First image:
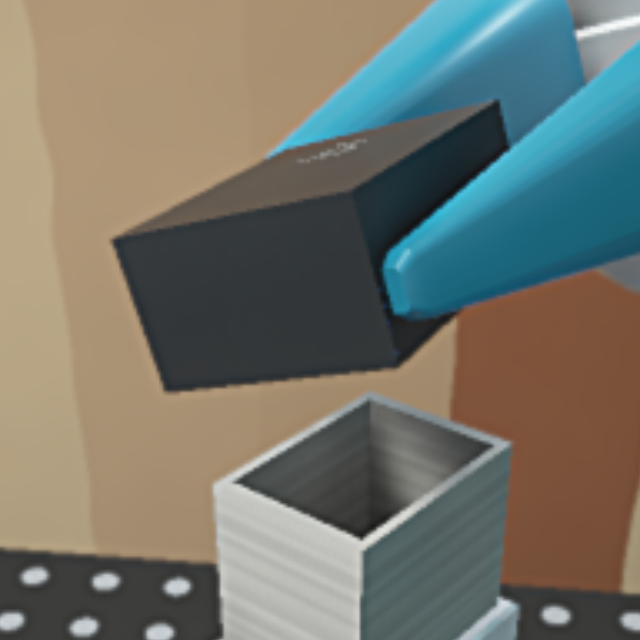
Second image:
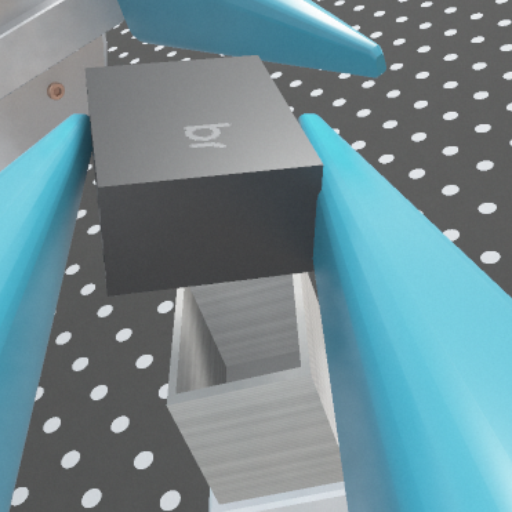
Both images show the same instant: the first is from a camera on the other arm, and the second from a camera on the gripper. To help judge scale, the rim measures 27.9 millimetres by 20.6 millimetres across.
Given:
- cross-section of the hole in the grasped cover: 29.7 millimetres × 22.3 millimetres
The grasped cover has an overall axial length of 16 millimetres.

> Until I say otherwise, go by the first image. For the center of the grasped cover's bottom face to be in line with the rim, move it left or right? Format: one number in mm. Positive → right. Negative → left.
1.2

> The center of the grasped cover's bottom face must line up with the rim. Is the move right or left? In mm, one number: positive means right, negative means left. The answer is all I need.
1.2

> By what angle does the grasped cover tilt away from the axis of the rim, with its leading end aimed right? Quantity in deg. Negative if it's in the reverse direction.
16

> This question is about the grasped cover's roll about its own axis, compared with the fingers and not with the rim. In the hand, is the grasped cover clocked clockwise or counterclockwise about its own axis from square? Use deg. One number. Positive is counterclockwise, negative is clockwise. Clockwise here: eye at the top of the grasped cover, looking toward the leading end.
11

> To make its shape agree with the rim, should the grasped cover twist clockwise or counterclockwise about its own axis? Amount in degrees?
clockwise, 12°

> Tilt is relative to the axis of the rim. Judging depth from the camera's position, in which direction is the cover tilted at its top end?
Away from the camera's position

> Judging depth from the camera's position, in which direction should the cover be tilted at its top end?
Toward the camera's position

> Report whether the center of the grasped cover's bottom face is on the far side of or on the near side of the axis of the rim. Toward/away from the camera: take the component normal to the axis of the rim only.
near side

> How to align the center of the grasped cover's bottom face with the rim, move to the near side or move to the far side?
far side

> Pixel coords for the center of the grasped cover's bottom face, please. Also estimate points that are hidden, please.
(356, 318)

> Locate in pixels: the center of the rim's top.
(366, 463)

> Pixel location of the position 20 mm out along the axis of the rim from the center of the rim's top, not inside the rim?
(368, 298)

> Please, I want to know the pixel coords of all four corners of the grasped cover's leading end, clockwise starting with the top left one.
(165, 394), (324, 281), (532, 248), (400, 369)

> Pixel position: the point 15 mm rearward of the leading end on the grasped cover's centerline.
(315, 175)

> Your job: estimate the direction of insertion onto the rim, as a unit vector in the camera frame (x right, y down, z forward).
[0.02, 0.84, 0.54]

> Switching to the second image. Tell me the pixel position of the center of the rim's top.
(237, 317)

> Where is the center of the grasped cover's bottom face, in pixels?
(192, 211)

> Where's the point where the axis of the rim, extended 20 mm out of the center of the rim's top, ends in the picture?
(193, 215)

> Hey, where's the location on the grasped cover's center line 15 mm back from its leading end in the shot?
(190, 117)

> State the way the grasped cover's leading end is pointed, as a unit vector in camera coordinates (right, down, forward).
[0.00, 0.87, 0.49]

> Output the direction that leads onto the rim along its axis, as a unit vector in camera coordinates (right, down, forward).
[0.31, 0.81, 0.49]

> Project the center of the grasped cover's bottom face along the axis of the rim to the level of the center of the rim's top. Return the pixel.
(233, 305)

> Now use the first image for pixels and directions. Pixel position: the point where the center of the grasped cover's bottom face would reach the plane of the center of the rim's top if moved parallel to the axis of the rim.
(355, 475)
